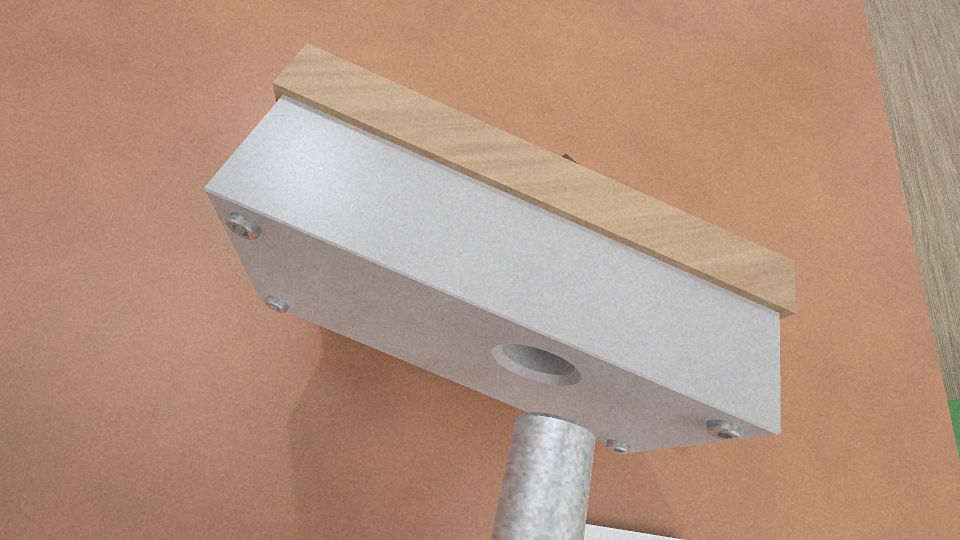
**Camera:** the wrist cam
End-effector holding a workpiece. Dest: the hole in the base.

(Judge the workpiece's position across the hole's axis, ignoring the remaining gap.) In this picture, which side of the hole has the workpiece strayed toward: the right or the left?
It has strayed toward the right.
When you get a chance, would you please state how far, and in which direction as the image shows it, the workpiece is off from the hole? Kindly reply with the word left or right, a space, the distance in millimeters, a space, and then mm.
right 5.7 mm
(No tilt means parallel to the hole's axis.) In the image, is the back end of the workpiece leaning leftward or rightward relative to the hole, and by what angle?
Rightward, 4°
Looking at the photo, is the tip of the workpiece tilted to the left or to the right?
To the left.
